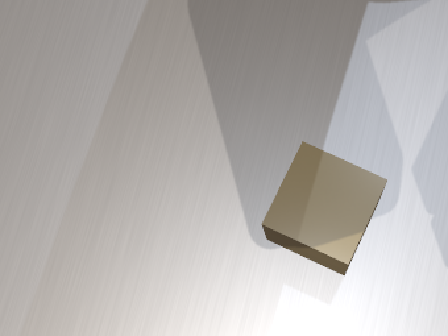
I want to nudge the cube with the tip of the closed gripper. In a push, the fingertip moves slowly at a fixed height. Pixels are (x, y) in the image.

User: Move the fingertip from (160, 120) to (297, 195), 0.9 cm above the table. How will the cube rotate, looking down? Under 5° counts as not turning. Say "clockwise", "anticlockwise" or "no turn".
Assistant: no turn
